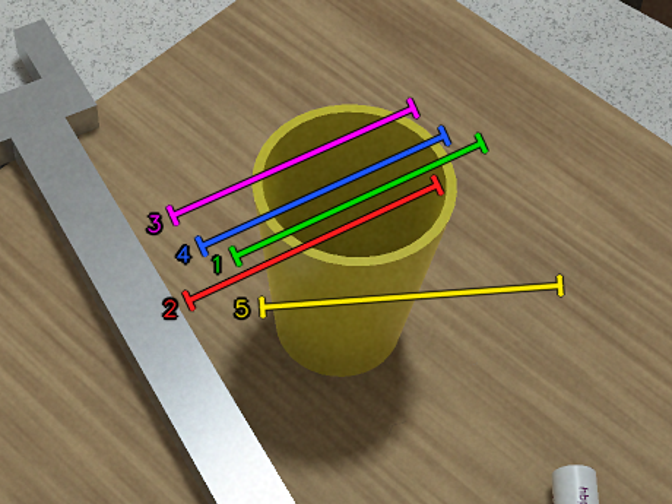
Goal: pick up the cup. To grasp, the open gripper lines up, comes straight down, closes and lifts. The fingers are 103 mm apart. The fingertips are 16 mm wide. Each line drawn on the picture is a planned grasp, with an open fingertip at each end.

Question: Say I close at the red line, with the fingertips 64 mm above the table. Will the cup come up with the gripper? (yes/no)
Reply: yes
